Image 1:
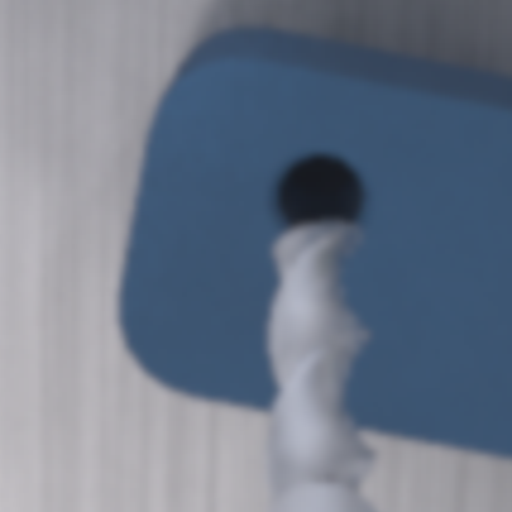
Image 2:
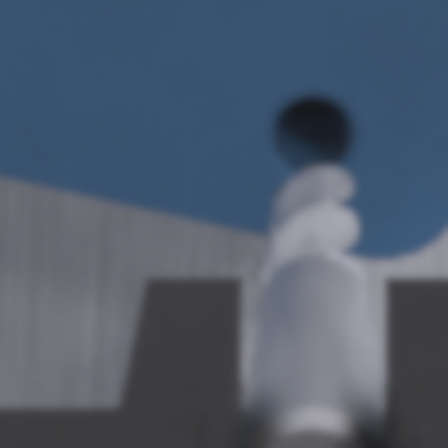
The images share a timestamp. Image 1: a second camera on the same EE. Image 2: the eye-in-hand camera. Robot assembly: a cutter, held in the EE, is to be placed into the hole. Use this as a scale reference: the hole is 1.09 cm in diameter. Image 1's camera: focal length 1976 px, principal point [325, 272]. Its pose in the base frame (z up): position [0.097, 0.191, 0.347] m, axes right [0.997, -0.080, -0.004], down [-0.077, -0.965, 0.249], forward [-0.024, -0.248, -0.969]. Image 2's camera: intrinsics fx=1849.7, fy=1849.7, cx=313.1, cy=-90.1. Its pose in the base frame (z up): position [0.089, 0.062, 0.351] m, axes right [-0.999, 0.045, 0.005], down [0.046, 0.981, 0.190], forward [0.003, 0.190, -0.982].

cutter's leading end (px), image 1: [319, 242]
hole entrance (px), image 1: [321, 198]
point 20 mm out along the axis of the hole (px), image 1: [319, 236]
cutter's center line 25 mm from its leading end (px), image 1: [320, 340]
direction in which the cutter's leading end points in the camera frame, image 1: [-0.01, -0.41, 0.91]
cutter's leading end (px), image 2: [313, 192]
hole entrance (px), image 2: [312, 137]
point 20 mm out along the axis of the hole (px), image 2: [312, 187]
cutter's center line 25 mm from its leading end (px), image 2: [313, 231]
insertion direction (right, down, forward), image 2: [-0.01, -0.19, 0.98]
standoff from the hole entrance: 22 mm
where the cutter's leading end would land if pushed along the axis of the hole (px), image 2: [312, 136]
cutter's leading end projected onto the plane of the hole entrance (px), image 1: [320, 199]
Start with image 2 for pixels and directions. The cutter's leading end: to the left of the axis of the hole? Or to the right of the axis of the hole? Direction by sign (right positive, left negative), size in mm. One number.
0
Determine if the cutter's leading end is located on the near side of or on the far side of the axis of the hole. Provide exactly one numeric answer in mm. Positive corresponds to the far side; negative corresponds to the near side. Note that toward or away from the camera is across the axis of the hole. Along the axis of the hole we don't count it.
0
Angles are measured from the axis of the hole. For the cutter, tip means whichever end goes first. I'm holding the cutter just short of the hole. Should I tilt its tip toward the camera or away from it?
Toward the camera.
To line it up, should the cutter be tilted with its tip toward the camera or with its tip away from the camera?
Tilt it 10° with its tip toward the camera.
